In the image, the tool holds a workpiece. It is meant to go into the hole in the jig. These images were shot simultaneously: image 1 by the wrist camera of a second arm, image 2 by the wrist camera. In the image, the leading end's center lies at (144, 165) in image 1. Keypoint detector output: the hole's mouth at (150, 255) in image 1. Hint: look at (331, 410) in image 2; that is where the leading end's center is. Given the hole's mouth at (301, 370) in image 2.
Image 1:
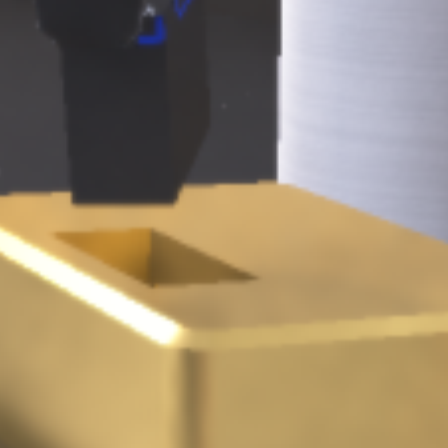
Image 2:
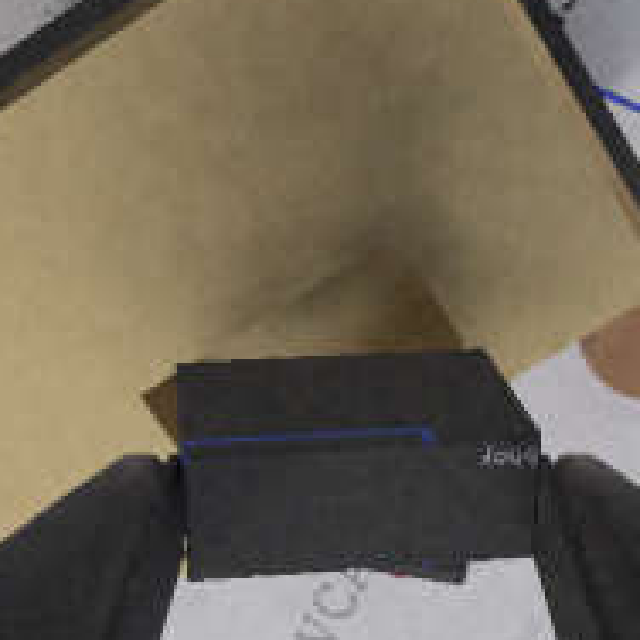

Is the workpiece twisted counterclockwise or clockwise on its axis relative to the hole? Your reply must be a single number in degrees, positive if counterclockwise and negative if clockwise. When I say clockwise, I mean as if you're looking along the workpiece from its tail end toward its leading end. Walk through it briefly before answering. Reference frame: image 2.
Across its leading end, its midline runs from (177, 418) to (481, 401)
Matched to the hole, that would run from (204, 492) to (460, 326)
So it's rolled about 32° clockwise
Answer: -32

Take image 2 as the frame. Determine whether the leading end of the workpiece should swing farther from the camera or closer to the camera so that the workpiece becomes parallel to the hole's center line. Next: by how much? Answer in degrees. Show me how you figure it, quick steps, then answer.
Leading end at (331, 410)
20 mm back along its center line: (364, 506)
If it were straight, that would be at (327, 492)
The difference has a component of 11.8 px farther from the camera
At about 11.58 px/mm, that's 11.8 / 11.58 = 1.0 mm
Its tail end leans asin(1.0 / 20) = 3° that way, so its leading end points closer to the camera
Answer: Farther, 3°

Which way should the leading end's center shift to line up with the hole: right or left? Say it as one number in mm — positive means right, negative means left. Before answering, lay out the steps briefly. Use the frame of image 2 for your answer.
Leading end at (331, 410), hole at (301, 370)
Gap along the axis ≈ 10.9 mm
Pushed straight in, it lands at (333, 374)
Its miss has a component of 32.5 px right
Scale that way ≈ 9.86 px/mm
Offset = 32.5 / 9.86 = 3.3 mm
Answer: -3.3

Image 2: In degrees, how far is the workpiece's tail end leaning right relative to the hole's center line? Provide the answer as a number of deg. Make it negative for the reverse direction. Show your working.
Leading end at (331, 410)
20 mm back along its center line: (364, 506)
If it were straight, that would be at (327, 492)
The difference has a component of 38.8 px right
At about 12.43 px/mm, that's 38.8 / 12.43 = 3.1 mm
Its tail end leans asin(3.1 / 20) = 9° that way, so its leading end points left
Answer: 9
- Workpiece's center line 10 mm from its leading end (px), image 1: (139, 78)
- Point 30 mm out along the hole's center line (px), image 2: (286, 483)
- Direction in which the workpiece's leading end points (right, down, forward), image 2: [-0.15, -0.35, 0.92]
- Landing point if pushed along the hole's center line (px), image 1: (142, 261)

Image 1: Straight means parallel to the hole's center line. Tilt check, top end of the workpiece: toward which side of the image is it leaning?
Left

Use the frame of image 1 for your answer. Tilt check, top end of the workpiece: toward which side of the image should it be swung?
Right

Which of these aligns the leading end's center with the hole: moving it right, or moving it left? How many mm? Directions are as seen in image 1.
Right, 0.9 mm

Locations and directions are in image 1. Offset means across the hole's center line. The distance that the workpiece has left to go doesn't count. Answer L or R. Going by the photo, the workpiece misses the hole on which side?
L

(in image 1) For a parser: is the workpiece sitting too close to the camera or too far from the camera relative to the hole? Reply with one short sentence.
It is too close to the camera.
